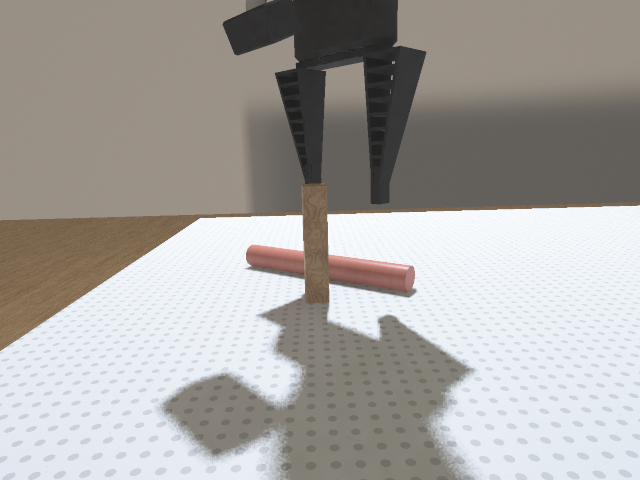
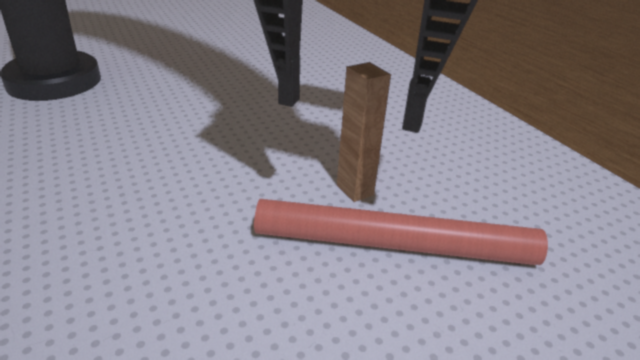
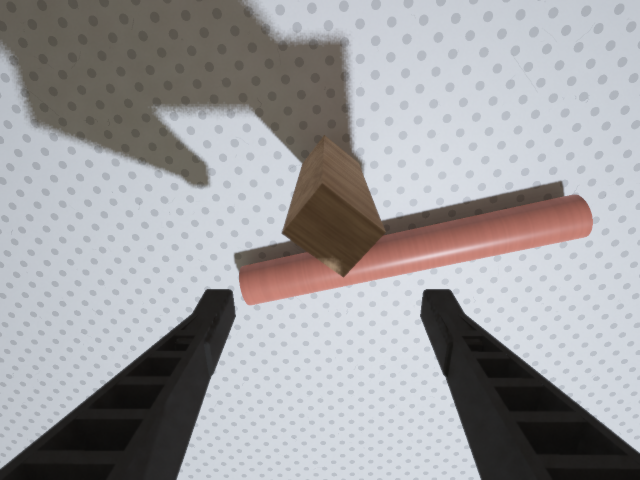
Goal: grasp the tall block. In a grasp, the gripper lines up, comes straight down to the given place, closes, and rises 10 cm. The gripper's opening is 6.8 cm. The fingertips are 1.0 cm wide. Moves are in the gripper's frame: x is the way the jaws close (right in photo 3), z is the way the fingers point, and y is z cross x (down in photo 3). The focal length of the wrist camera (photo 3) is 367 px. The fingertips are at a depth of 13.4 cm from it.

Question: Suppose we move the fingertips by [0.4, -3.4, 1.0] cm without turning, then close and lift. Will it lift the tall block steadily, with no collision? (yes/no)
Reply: yes

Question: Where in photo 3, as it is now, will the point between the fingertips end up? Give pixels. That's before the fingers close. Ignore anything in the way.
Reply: [339, 205]

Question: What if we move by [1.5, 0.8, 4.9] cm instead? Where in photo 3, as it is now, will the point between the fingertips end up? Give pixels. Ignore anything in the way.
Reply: [357, 263]

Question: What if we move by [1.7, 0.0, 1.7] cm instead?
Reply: [368, 280]

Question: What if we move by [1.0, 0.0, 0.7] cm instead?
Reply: [354, 293]

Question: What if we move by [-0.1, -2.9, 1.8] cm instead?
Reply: [325, 213]

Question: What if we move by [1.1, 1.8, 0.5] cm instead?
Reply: [355, 333]

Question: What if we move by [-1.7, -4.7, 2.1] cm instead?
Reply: [280, 163]
